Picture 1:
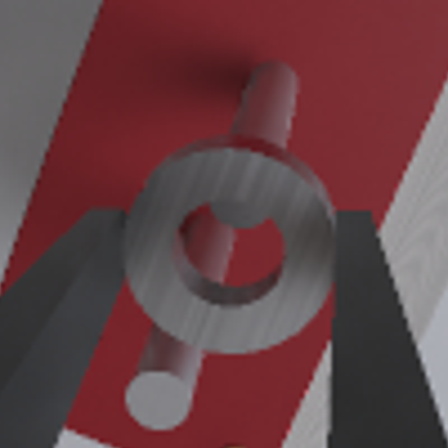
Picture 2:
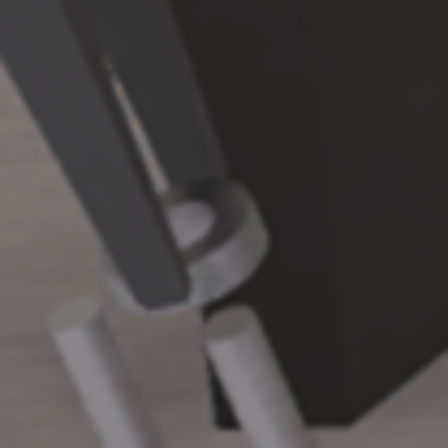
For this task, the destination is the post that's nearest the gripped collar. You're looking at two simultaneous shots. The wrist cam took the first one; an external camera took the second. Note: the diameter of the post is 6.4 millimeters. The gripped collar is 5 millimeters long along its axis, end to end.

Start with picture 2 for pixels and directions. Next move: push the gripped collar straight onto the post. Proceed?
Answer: Yes. It's lined up and straight, so guide it straight on.
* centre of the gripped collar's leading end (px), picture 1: (234, 234)
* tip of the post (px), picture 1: (241, 195)
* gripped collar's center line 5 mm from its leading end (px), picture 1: (229, 252)
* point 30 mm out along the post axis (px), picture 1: (208, 311)
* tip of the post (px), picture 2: (227, 324)
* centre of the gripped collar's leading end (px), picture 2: (191, 266)
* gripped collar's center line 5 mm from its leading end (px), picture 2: (175, 230)
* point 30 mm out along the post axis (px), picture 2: (128, 101)
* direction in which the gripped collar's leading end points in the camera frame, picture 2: [0.34, 0.72, 0.61]
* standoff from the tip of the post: 8.2 mm
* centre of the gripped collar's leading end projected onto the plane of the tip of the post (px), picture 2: (218, 326)
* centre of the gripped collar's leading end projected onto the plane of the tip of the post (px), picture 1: (241, 207)
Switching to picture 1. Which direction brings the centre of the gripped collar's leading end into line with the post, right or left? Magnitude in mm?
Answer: 0.3 mm left
